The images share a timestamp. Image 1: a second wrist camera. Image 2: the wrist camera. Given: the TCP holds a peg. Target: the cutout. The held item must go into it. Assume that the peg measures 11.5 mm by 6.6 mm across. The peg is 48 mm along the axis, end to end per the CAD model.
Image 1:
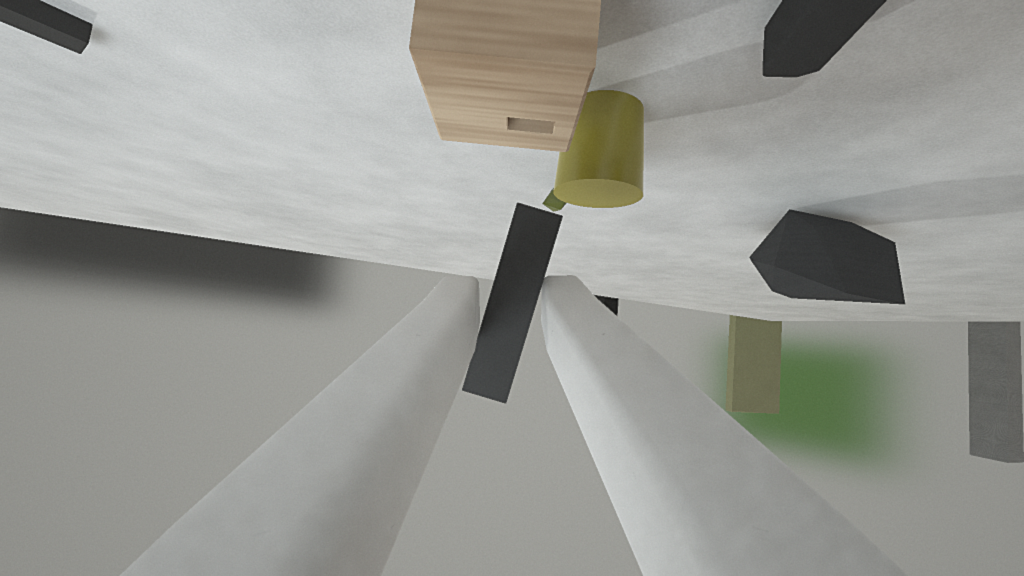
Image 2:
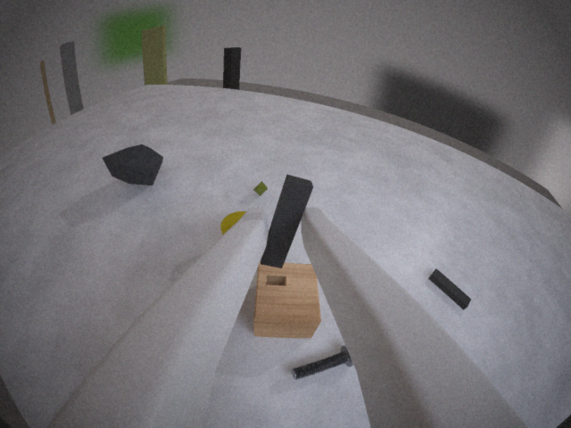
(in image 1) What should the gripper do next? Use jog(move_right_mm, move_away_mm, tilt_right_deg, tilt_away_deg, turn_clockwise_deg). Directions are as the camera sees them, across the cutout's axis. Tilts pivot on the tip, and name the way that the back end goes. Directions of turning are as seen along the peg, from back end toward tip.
jog(-4.3, 4.0, 11, -11, 0)
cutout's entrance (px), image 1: (530, 126)
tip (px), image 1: (539, 210)
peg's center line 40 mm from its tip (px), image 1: (493, 363)
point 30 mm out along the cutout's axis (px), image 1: (519, 239)
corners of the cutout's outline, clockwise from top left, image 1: (507, 117), (555, 122), (552, 134), (507, 130)
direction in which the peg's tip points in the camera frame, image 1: [0.28, -0.96, -0.08]
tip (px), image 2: (271, 262)
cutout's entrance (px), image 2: (276, 280)
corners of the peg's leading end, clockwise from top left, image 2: (260, 256), (281, 260), (281, 268), (260, 264)
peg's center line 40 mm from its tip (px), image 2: (294, 196)
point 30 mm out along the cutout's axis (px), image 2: (280, 248)
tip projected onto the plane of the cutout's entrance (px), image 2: (269, 285)
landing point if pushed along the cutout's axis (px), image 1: (548, 120)
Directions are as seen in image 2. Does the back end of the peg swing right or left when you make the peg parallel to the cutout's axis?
left
